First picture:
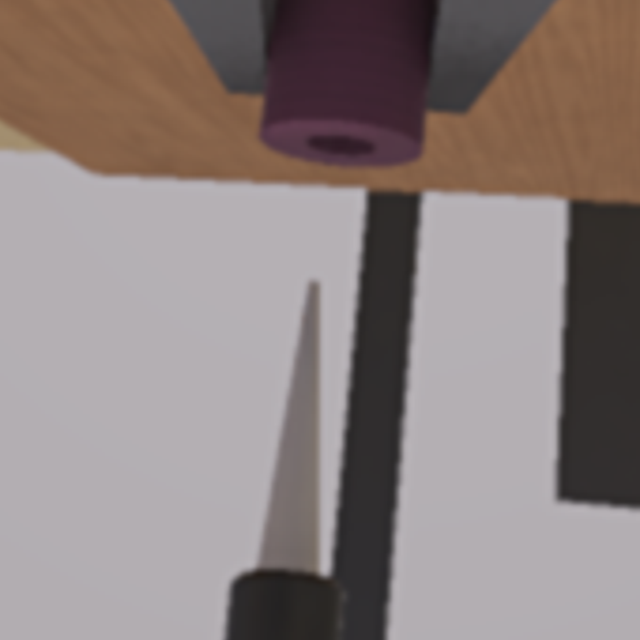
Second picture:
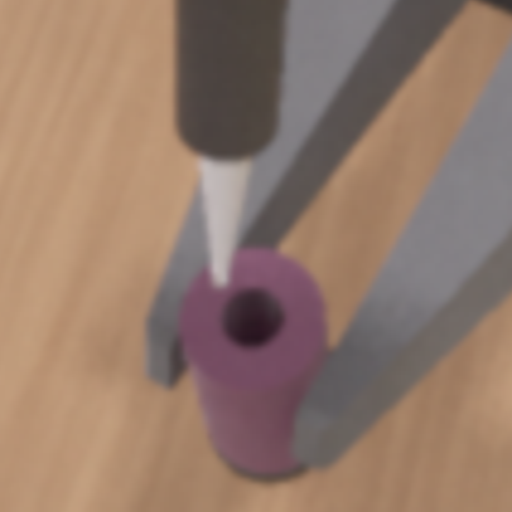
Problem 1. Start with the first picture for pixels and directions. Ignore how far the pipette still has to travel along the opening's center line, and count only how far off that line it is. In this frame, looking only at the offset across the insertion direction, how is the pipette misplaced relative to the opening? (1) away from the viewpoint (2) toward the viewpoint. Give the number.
1
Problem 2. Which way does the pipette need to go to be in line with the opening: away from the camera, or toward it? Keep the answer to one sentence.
It needs to go toward the camera.
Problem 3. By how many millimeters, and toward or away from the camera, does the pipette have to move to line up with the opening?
2.9 mm toward the camera.
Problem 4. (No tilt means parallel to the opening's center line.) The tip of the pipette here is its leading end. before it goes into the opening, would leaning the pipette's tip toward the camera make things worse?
no
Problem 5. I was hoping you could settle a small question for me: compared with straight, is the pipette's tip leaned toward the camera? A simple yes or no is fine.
No
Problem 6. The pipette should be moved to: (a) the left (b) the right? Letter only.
b
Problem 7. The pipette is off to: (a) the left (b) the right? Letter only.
a
